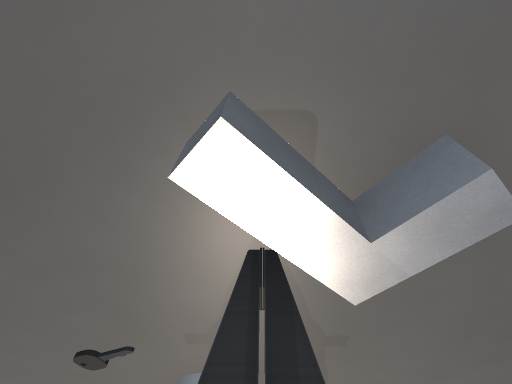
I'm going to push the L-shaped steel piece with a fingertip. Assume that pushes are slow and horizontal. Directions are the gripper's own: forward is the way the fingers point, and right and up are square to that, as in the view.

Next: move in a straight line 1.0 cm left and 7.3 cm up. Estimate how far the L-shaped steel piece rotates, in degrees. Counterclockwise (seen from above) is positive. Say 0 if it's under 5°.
-27
